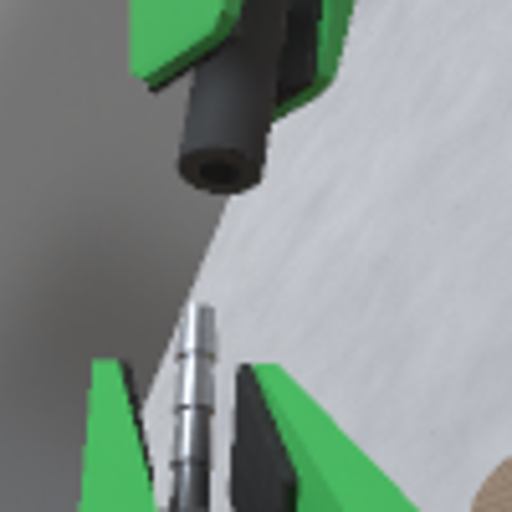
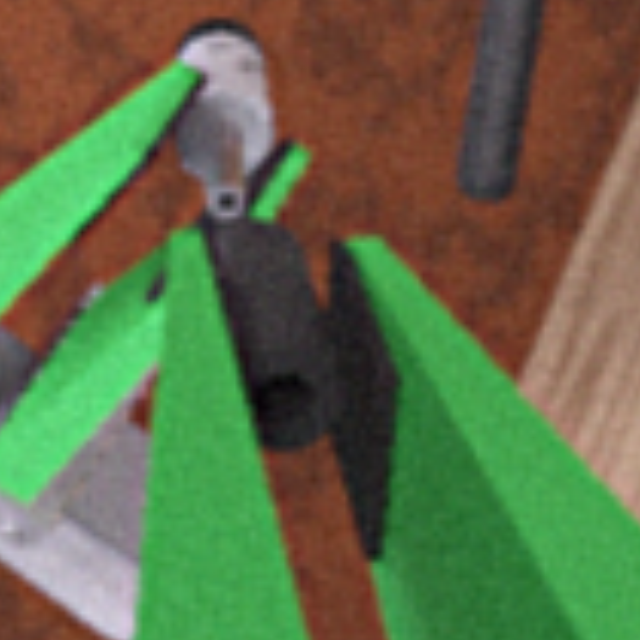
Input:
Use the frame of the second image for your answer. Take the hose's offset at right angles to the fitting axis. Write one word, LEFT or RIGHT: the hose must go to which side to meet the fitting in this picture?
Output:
LEFT
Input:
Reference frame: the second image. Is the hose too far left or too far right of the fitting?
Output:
right
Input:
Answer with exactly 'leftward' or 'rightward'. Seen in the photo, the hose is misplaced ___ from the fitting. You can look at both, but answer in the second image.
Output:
rightward
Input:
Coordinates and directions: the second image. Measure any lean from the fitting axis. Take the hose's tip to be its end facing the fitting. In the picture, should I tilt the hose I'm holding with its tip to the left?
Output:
No
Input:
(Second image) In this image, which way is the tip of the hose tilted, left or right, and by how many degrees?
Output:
Left, 3 degrees
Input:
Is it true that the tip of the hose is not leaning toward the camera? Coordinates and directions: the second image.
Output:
No
